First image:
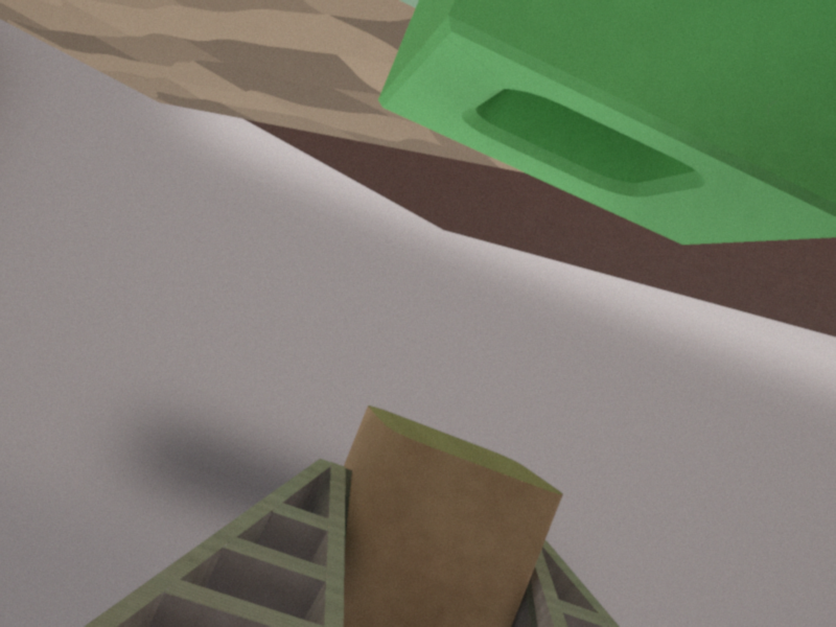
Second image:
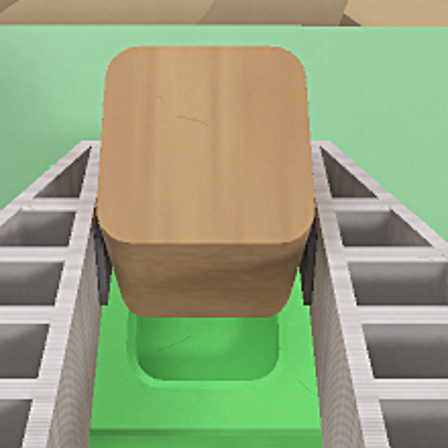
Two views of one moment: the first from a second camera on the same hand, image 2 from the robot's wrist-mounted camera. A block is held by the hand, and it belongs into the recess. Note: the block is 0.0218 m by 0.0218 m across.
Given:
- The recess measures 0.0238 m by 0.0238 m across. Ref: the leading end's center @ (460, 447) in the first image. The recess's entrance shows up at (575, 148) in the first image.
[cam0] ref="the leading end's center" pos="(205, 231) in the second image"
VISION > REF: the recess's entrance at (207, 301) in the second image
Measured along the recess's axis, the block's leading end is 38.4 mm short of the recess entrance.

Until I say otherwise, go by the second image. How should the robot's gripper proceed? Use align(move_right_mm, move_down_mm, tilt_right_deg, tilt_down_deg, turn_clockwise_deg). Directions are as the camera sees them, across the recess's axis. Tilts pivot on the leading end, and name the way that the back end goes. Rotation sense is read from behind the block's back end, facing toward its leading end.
align(0.4, -0.3, 0, 0, 0)
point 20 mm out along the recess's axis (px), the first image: (513, 302)
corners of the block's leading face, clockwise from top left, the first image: (363, 401), (514, 459), (573, 500), (391, 431)
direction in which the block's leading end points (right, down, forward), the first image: [0.37, -0.93, 0.03]
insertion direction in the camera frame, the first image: [0.38, -0.93, 0.03]
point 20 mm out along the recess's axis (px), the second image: (208, 268)
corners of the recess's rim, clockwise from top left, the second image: (139, 231), (275, 231), (281, 378), (133, 378)
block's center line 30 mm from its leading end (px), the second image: (205, 142)
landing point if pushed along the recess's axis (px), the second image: (204, 303)
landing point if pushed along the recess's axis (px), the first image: (579, 149)
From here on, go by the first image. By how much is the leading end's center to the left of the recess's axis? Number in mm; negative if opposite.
-1
